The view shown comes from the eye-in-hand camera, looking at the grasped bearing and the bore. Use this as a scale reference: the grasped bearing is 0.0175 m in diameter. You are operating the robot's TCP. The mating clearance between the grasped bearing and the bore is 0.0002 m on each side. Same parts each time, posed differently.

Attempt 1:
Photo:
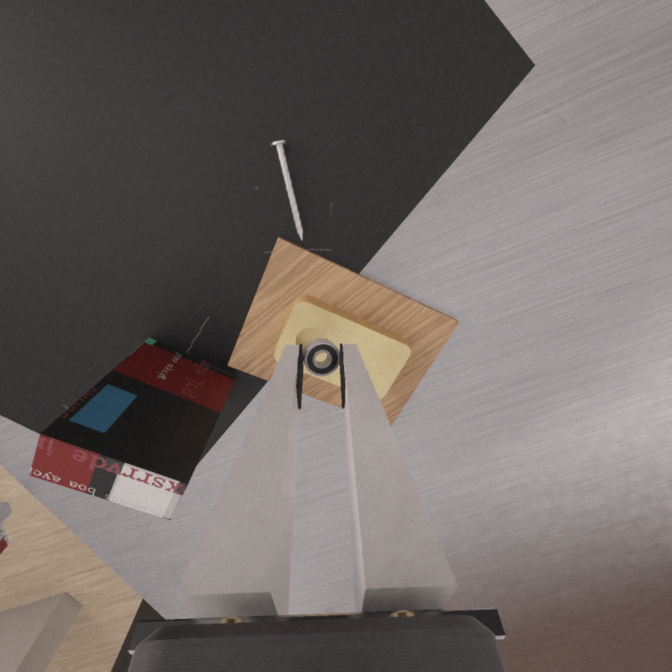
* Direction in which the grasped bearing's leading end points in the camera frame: [-0.20, -0.26, 0.94]

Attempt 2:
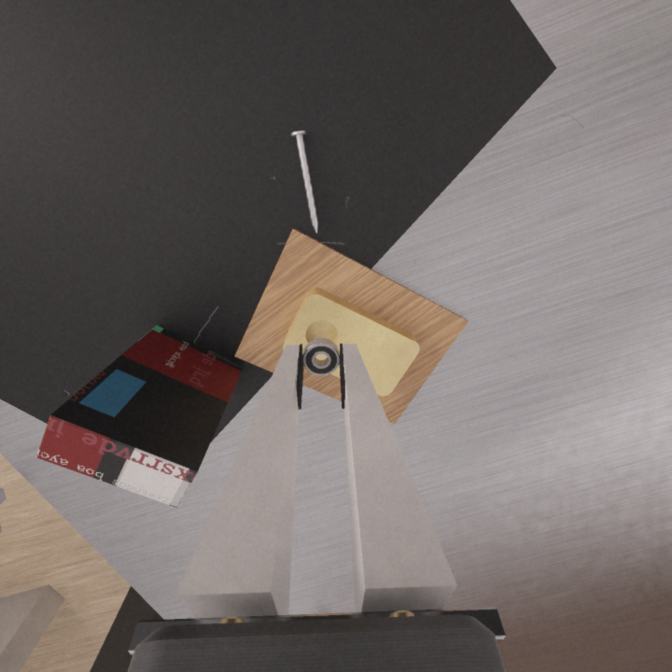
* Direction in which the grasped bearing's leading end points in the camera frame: [-0.03, -0.40, 0.91]

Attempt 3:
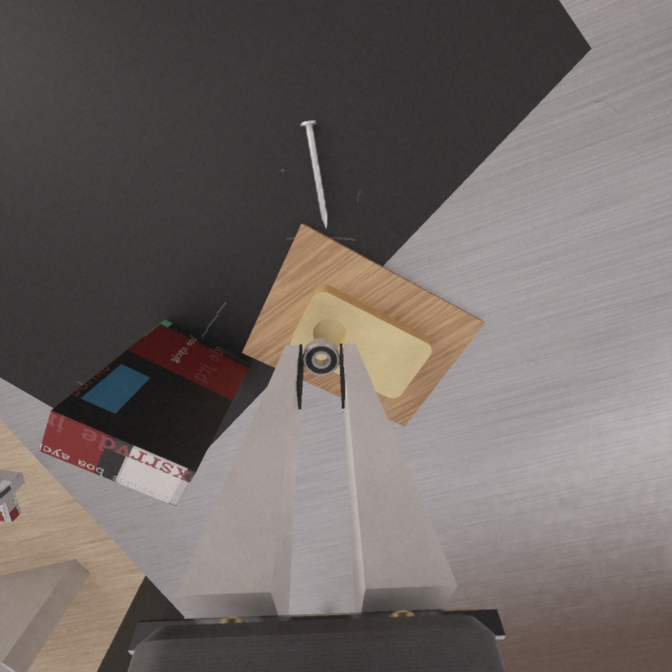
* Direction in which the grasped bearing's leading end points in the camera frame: [-0.03, -0.40, 0.91]

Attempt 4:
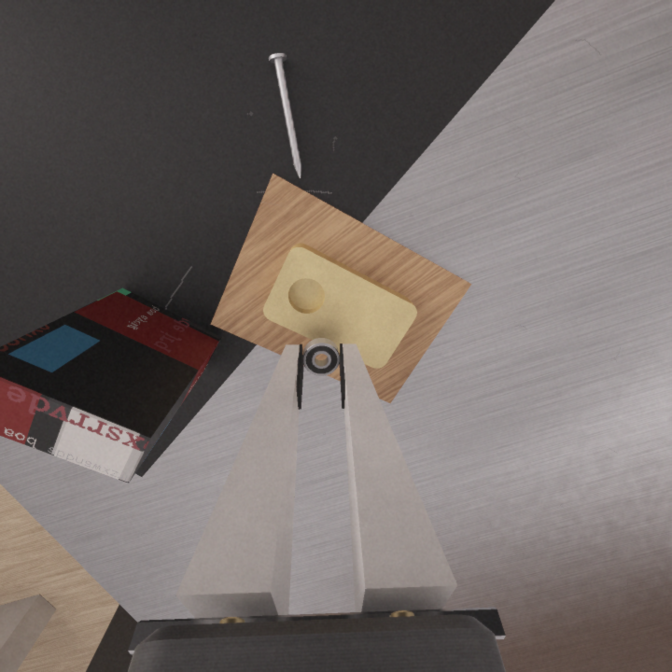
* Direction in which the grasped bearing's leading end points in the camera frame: [-0.08, -0.38, 0.92]
